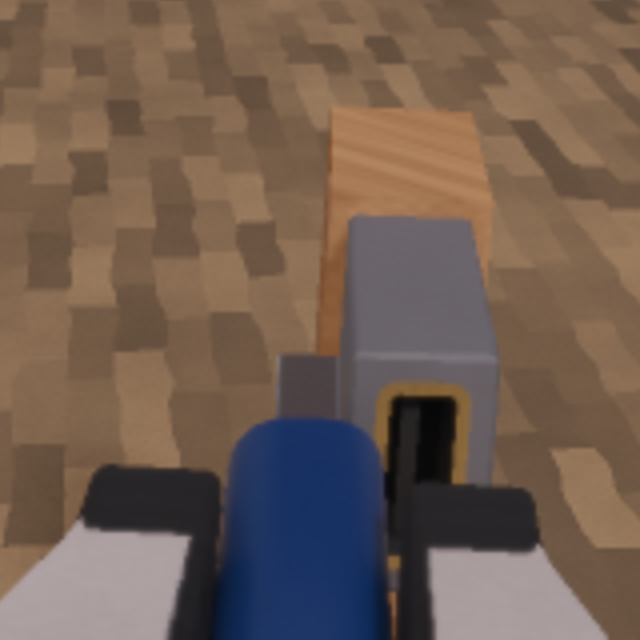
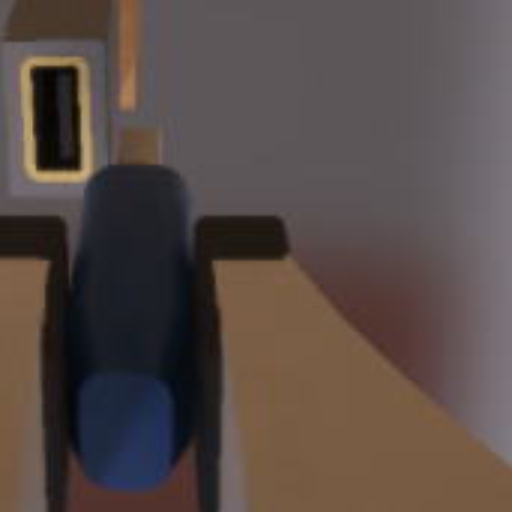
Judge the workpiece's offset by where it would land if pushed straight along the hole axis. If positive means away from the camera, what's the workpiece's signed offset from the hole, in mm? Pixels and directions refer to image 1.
-6.1 mm
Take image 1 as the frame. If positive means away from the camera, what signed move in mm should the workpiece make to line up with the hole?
+6.1 mm
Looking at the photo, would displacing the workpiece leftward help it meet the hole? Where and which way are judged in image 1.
No
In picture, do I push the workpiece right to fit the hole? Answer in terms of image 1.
Yes
